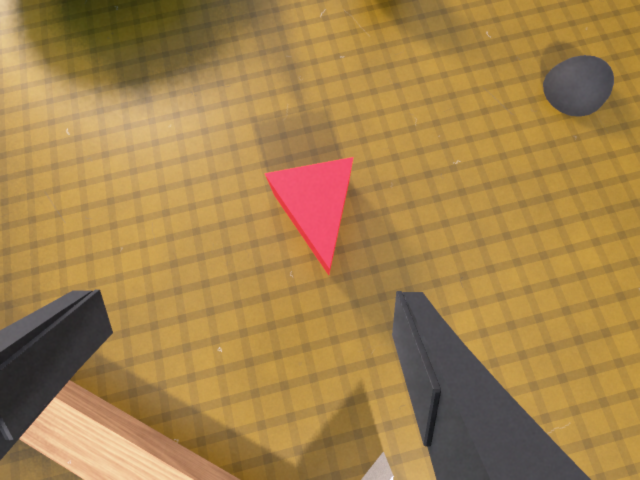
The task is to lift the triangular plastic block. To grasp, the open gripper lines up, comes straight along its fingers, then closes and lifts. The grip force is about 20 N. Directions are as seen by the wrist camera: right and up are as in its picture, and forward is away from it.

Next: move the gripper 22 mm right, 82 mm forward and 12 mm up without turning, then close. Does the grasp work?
Yes
